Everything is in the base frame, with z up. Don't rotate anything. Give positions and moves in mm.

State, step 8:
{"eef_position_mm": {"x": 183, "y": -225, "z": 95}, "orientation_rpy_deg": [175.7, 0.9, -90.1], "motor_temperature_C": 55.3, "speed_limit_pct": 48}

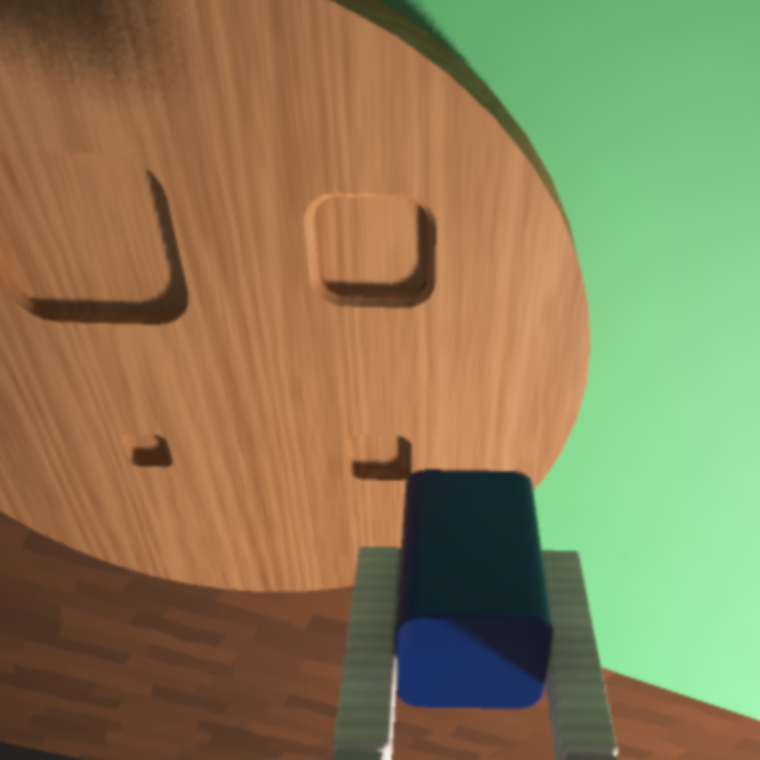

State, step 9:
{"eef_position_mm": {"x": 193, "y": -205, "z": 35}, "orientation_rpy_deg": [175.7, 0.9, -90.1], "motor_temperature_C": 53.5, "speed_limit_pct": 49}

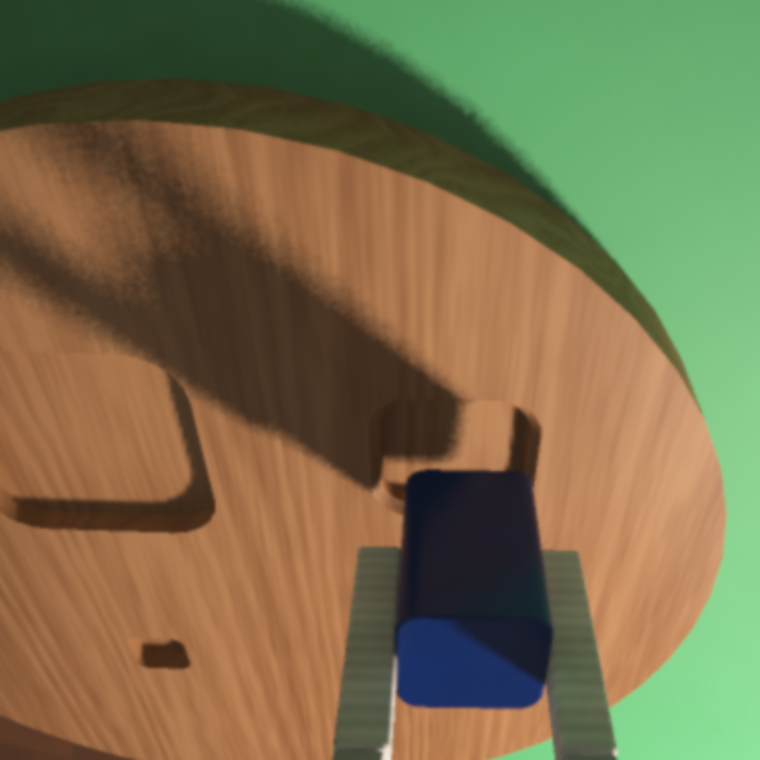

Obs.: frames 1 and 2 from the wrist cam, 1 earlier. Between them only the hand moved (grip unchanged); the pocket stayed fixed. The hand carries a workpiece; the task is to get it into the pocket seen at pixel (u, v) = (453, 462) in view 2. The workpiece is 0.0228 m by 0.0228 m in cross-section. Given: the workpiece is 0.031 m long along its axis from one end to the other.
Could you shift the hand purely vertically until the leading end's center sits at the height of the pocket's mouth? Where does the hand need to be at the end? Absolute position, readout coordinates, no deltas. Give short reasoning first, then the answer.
Now at {"x": 193, "y": -205, "z": 35}
Move by {"x": 0, "y": 0, "z": -8}
x: 193 + 0 = 193
y: -205 + 0 = -205
z: 35 - 8 = 27
Answer: {"x": 193, "y": -205, "z": 27}
